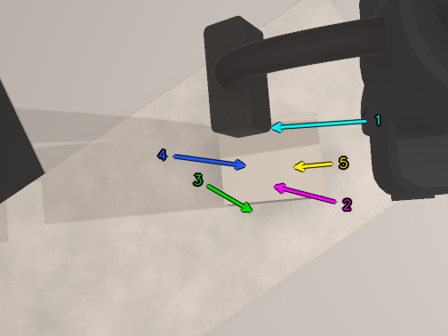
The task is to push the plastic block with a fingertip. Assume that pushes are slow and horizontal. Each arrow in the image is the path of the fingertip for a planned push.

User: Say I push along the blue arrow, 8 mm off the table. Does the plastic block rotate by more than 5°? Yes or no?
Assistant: No
